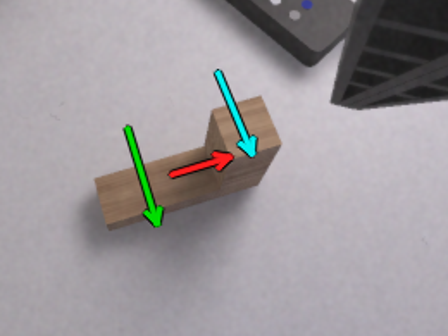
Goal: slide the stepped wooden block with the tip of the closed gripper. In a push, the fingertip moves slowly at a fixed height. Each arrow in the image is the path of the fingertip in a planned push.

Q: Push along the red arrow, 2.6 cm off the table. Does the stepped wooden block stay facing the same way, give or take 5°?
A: Yes

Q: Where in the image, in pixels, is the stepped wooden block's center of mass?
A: (204, 166)

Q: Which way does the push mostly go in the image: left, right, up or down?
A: right
